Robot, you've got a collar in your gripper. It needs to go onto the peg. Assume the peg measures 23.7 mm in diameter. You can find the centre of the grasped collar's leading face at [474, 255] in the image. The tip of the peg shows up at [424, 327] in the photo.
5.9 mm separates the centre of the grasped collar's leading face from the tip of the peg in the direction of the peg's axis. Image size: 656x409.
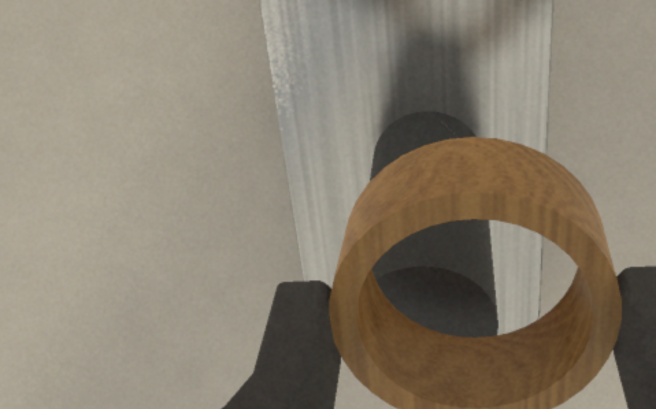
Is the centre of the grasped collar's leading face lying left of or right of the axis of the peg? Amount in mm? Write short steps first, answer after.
Leading end at [474, 255], peg at [424, 327]
Gap along the axis ≈ 5.9 mm
Pushed straight on, it lands at [472, 232]
Its miss has a component of 49.7 px right
Scale that way ≈ 6.53 px/mm
Offset = 49.7 / 6.53 = 7.6 mm
Answer: 7.6 mm right

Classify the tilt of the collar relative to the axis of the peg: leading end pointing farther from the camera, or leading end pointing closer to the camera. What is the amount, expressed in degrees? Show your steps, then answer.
If it were straight, the collar would be seen about 34° from end-on
It's seen about 33° from end-on
Its rear end leans 34 - 33 = 1° closer to the camera, so its leading end points farther from the camera
Answer: 1° farther

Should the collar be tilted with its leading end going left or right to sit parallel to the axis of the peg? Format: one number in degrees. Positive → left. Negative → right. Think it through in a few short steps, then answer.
Leading end at [474, 255]
10 mm back along its center line: [474, 296]
If it were straight, that would be at [476, 298]
The difference has a component of 2.1 px left
At about 7.63 px/mm, that's 2.1 / 7.63 = 0.3 mm
Its rear end leans asin(0.3 / 10) = 2° that way, so its leading end points right
Answer: +2

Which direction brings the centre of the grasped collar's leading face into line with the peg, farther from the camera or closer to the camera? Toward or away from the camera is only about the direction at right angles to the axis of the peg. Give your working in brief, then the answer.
Leading end at [474, 255], peg at [424, 327]
Gap along the axis ≈ 5.9 mm
Pushed straight on, it lands at [472, 232]
Its miss has a component of 93.9 px closer to the camera
Scale that way ≈ 5.26 px/mm
Offset = 93.9 / 5.26 = 17.9 mm
Answer: farther
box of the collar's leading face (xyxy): [344, 137, 604, 354]
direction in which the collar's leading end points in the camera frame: [0.02, -0.55, 0.84]
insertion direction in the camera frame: [-0.01, -0.57, 0.82]
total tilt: 2°
